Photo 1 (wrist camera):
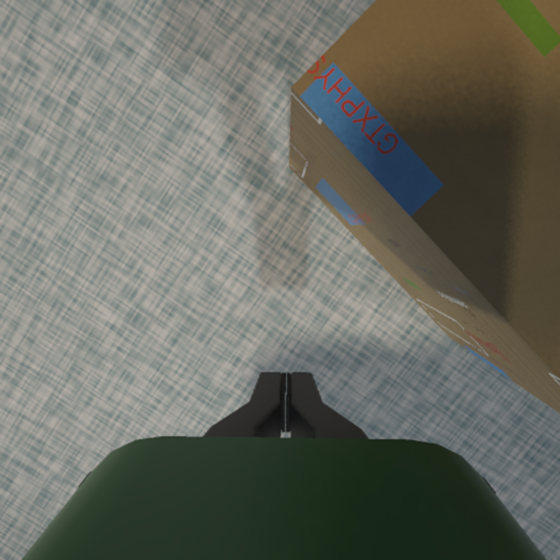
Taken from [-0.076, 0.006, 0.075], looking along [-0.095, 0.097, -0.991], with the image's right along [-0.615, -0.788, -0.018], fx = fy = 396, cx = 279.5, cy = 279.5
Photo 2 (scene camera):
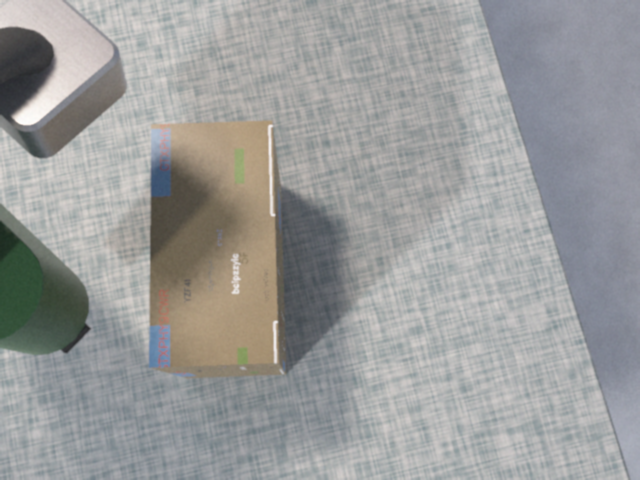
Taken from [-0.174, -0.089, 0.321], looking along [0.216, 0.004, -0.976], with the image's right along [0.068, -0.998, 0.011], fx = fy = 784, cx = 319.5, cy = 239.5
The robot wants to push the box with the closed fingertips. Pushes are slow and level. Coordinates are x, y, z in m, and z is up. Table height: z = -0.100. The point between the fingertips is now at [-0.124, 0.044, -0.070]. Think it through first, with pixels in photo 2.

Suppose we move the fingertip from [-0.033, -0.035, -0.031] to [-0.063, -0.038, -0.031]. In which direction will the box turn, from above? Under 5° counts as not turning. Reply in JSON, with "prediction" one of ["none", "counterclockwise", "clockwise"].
Center of mass: [225, 261]
Path: [219, 105] to [220, 165]
The line of the push goes through the center of mass.
That leaves almost no lever to turn it.
Answer: {"prediction": "none"}
